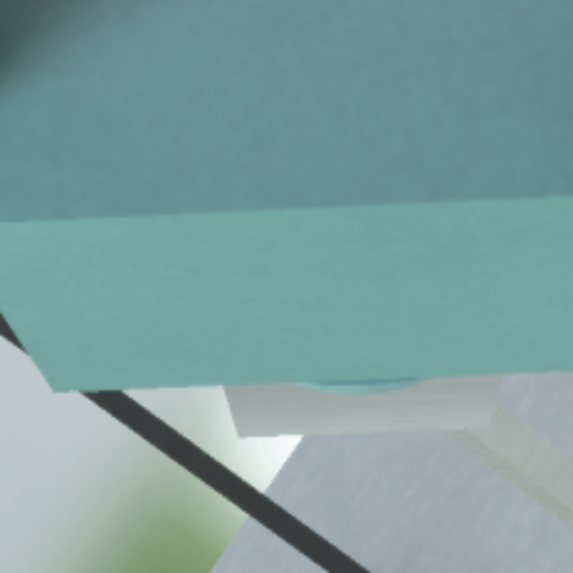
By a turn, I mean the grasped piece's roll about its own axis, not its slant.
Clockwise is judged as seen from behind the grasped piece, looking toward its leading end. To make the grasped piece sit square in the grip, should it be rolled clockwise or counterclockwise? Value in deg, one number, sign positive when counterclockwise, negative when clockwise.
-2
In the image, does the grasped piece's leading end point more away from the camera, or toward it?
away
